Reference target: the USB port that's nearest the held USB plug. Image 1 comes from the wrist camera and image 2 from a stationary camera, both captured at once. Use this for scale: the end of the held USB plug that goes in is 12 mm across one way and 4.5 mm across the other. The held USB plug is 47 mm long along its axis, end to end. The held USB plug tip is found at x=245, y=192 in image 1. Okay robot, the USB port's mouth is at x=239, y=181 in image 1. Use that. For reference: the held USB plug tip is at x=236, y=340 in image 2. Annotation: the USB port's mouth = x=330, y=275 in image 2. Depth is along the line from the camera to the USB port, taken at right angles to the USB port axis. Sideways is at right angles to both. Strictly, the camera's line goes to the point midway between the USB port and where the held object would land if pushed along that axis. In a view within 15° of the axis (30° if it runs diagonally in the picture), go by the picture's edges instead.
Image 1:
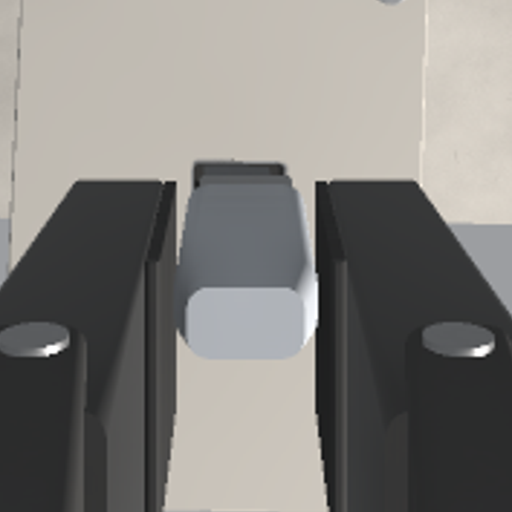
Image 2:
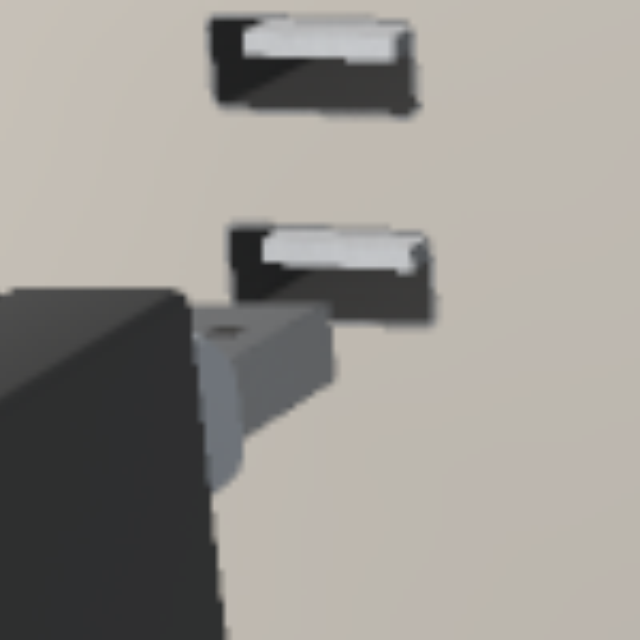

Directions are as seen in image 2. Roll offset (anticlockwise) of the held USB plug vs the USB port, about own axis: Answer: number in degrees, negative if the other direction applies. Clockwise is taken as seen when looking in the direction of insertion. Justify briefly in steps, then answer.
Across its tip, its midline runs from x=232, y=301 to x=240, y=380
Matched to the USB port, that would run from x=233, y=301 to x=239, y=380
So it's rolled about 2° anticlockwise
Final answer: 2

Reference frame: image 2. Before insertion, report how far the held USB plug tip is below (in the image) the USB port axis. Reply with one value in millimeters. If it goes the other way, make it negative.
0.3

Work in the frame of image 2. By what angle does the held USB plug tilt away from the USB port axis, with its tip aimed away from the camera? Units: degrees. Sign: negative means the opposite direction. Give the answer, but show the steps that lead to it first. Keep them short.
If it were straight, the held USB plug would be seen about 37° from end-on
It's seen about 34° from end-on
Its rear end leans 37 - 34 = 3° nearer to the camera, so its tip points further from the camera
Final answer: 3

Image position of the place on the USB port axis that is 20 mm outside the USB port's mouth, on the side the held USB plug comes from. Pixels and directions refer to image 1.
x=244, y=217

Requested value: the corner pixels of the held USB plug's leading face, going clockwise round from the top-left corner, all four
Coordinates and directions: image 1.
x=200, y=175, x=291, y=175, x=291, y=209, x=200, y=209

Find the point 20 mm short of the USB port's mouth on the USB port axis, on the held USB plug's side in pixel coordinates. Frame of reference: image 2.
x=138, y=395

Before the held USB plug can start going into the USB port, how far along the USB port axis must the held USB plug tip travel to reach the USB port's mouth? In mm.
9.5 mm

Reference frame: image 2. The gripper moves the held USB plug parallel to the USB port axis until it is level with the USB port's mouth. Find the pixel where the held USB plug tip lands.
x=323, y=285

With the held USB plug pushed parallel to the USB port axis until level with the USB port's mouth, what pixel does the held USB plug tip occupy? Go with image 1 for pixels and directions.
x=243, y=177
